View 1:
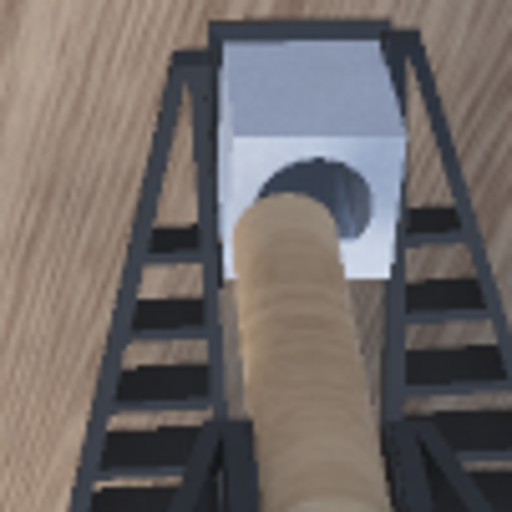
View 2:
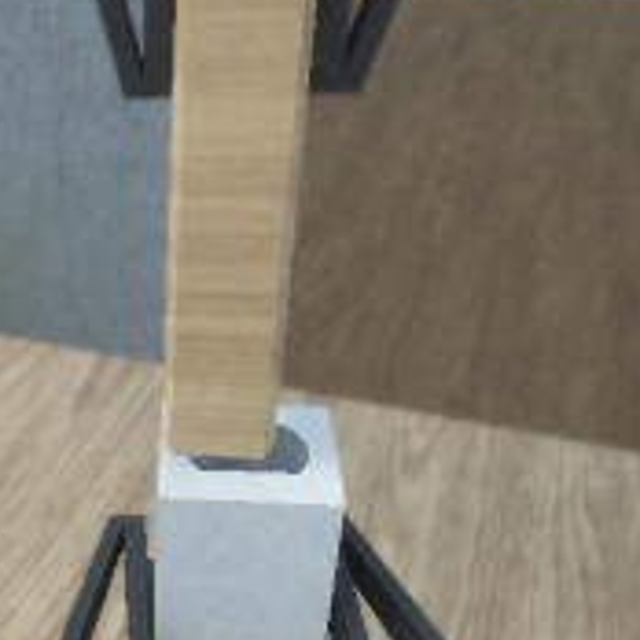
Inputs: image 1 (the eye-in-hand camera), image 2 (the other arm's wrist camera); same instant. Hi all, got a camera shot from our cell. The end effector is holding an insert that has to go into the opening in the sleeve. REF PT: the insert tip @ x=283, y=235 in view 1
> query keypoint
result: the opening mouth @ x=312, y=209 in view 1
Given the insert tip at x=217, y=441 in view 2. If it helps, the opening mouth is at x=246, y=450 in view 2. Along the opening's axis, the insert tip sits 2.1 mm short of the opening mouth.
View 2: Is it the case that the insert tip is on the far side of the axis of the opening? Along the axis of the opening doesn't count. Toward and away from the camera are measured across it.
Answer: no

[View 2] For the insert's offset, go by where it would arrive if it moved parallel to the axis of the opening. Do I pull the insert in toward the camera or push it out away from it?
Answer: Push it out away from the camera, 2 mm.

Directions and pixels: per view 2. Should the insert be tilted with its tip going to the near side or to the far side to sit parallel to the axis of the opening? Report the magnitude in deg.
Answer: 0°

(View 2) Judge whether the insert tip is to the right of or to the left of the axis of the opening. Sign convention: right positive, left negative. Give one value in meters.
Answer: -0.003

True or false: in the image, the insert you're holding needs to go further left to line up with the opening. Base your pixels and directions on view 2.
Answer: False
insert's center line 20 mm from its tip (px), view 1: x=300, y=351
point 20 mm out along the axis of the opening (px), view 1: x=332, y=322
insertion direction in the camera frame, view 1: [0.10, -0.58, 0.81]
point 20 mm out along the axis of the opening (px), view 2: x=261, y=265
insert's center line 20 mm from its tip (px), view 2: x=229, y=252
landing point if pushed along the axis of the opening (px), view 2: x=216, y=459
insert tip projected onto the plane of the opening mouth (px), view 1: x=282, y=225

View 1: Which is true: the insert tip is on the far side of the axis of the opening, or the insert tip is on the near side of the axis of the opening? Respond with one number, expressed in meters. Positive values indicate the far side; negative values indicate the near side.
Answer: 0.001

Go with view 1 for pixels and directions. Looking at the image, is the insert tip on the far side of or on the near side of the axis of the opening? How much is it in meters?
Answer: far side, 0.001 m
